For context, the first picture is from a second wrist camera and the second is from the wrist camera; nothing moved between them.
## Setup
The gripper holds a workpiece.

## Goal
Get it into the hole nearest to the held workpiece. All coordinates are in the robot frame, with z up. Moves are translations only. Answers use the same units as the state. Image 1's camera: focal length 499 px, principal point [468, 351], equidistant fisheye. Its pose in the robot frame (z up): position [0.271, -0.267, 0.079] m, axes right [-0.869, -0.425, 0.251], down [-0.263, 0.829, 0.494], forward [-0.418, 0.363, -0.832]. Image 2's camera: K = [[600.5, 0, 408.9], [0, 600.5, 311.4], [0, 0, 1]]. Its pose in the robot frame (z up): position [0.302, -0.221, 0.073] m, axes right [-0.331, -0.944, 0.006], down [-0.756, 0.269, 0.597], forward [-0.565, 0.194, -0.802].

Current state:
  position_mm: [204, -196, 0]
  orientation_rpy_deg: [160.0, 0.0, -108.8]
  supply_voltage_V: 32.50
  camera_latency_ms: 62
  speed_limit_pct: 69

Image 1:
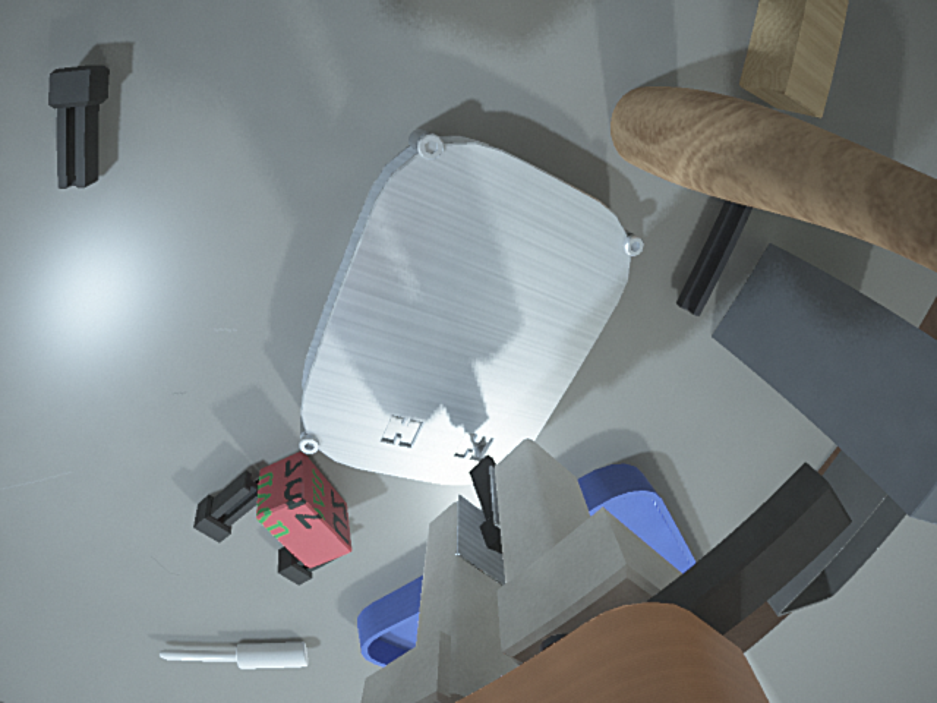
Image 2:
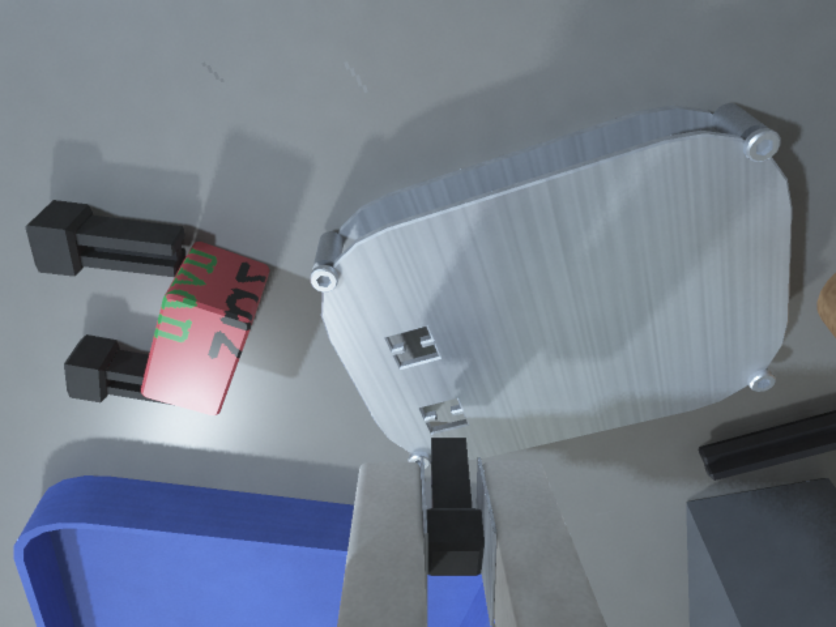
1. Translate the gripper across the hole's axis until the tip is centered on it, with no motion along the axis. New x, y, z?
[206, -196, 0]
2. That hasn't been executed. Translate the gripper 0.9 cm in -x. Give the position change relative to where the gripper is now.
[-9, 0, 0]
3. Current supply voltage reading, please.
32.50 V
